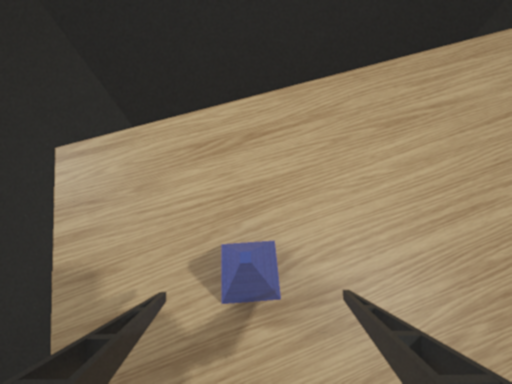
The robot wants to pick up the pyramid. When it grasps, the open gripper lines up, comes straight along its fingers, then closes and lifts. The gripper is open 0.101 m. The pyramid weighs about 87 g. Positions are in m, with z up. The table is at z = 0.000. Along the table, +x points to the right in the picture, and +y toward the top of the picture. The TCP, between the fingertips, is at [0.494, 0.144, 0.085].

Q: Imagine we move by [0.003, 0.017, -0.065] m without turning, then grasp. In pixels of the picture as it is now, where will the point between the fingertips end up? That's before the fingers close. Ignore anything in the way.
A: [259, 273]

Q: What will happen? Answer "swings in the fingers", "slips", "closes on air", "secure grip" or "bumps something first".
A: secure grip
